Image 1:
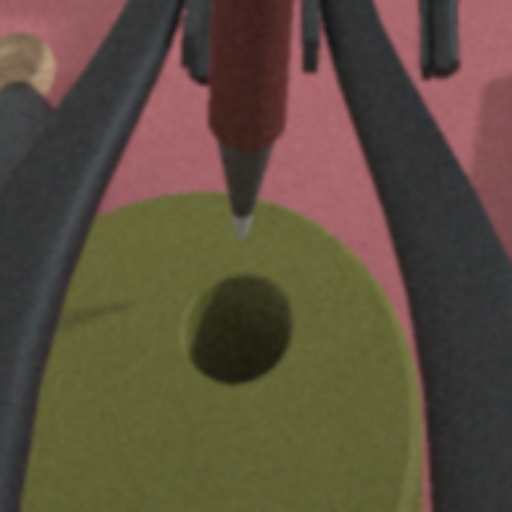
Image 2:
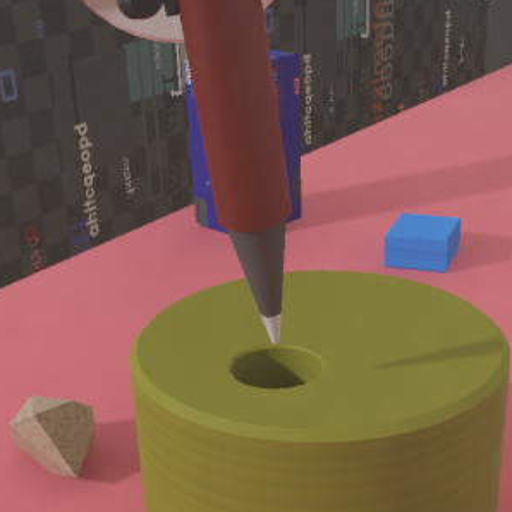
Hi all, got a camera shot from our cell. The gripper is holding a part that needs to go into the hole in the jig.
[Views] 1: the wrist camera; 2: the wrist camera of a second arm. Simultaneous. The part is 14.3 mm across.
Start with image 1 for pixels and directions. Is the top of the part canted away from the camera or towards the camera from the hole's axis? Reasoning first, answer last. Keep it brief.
If it were straight, the part would be seen about 37° from end-on
It's seen about 41° from end-on
Its top leans 41 - 37 = 4° away from the camera, so its bottom points towards the camera
Final answer: Away
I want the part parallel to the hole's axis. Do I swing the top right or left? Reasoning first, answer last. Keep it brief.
Bottom at (241,237)
50 mm back along its center line: (251,22)
If it were straight, that would be at (214,38)
The difference has a component of 39.2 px right
At about 5.84 px/mm, that's 39.2 / 5.84 = 6.7 mm
Its top leans asin(6.7 / 50) = 8° that way, so its bottom points left
Final answer: Left
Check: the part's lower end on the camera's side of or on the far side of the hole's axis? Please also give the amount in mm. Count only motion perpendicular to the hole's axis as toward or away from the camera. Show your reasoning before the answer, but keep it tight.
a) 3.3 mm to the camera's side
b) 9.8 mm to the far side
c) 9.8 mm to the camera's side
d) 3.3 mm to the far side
Image 1: bottom at (241,237), hole at (237,325)
Image 2: bottom at (275,342), hole at (276,365)
Let g be the gap along the axis, d the offset away from image 1's camera, and s the offset to the right in image 1
s ≈ 2.9 mm
In image 1 it looks 14.0 mm out along the axis: 0.55 g + 0.83 d - 0.01 s = 14.0
In image 2 it looks 4.9 mm out along the axis: 0.89 g - 0.44 d - 0.13 s = 4.9
Solving: g = 10.8 mm, d = 9.8 mm
Final answer: b
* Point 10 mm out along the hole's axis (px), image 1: (232,290)
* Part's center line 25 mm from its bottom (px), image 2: (257,232)
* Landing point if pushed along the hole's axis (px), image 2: (277,387)
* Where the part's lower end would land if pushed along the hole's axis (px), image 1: (246,274)
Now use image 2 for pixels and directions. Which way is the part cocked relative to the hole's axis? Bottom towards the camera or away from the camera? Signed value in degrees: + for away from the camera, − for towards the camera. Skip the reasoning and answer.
5
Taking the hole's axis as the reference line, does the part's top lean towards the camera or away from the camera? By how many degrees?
5° towards
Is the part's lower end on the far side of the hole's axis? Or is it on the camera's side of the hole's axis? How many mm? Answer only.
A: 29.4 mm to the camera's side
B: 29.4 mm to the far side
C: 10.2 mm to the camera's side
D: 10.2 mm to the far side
C
